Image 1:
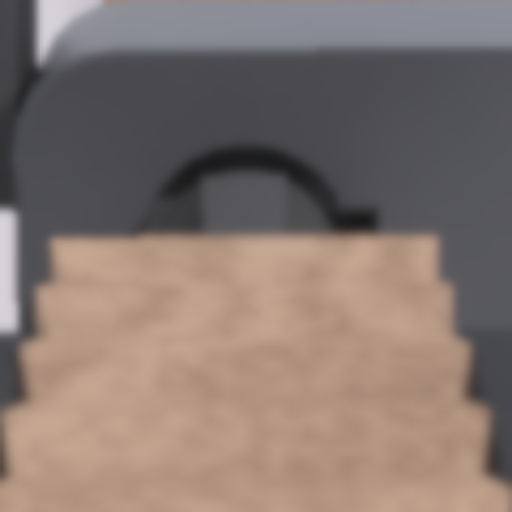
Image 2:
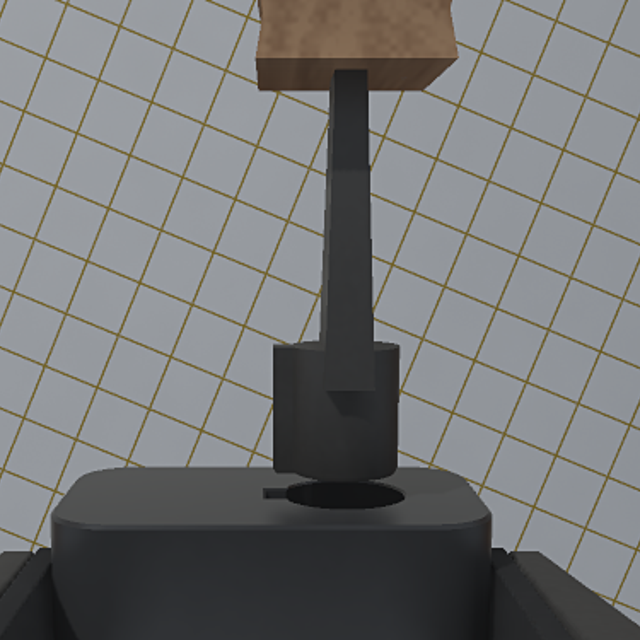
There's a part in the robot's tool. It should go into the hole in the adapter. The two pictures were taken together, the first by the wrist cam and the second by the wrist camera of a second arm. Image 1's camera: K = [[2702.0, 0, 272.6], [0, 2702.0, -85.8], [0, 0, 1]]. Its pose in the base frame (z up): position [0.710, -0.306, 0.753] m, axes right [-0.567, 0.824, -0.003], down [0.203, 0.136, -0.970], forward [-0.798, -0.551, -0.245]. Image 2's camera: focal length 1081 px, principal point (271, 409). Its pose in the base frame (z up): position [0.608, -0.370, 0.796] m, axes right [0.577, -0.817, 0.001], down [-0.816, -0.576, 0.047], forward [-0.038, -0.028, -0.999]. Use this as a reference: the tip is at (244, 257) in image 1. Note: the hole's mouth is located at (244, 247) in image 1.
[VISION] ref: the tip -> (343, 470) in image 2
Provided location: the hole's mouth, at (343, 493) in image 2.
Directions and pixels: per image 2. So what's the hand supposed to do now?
It's lined up and straight, so push it straight in.
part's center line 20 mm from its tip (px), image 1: (245, 373)
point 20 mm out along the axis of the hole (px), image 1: (245, 360)
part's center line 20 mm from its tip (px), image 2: (346, 237)
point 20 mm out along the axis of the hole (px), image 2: (345, 262)
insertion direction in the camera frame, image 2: [0.00, 0.99, 0.16]
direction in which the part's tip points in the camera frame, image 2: [0.00, 0.99, 0.16]
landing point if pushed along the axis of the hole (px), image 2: (343, 493)
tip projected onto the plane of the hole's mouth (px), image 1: (244, 247)
